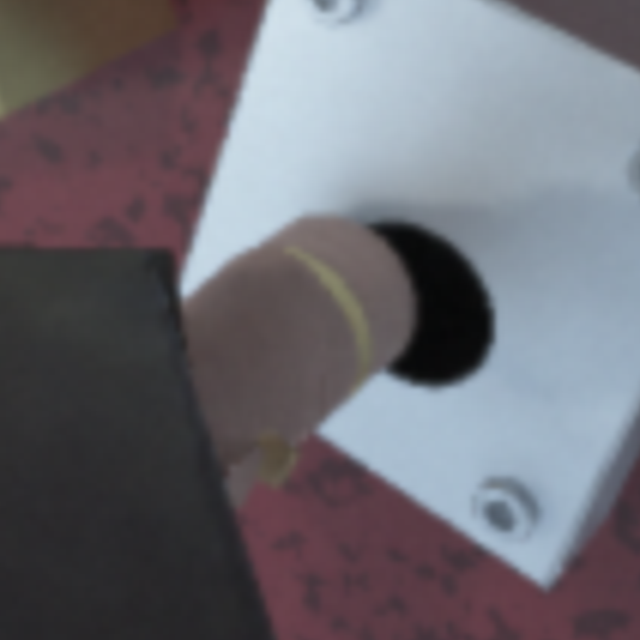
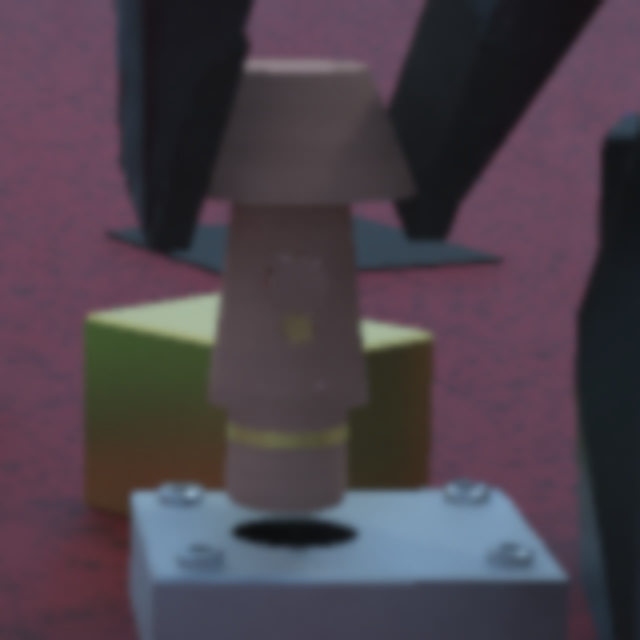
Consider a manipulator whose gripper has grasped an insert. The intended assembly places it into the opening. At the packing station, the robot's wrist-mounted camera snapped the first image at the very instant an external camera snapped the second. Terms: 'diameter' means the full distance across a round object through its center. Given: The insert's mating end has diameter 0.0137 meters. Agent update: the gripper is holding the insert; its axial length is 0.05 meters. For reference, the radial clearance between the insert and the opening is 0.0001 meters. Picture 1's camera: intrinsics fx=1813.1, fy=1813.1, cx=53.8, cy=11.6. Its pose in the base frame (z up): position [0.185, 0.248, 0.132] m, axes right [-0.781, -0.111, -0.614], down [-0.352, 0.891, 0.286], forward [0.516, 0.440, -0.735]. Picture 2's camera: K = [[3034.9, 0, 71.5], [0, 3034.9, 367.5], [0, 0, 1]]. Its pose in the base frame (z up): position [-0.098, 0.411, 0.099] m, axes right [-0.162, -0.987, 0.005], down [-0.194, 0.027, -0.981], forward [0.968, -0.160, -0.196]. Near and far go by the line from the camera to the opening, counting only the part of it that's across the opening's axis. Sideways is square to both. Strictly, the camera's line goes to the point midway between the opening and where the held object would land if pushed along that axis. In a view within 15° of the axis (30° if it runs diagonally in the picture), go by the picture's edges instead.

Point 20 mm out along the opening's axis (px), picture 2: [297, 360]
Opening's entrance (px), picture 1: [411, 305]
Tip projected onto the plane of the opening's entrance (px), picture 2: [285, 521]
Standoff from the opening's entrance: 3 mm
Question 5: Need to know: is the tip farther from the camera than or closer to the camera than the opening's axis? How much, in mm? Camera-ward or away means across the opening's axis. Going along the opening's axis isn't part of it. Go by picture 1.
Farther, 2 mm
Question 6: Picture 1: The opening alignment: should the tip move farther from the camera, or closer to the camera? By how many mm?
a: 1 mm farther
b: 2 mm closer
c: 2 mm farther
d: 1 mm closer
b
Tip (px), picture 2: [285, 500]
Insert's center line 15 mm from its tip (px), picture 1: [242, 368]
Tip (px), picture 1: [341, 289]
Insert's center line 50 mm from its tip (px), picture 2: [294, 67]
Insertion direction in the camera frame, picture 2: [0.00, 0.98, 0.20]
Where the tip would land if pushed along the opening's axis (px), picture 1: [357, 276]
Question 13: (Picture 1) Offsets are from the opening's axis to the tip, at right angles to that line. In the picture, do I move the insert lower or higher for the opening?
Move it lower in the picture.
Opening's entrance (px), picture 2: [294, 532]
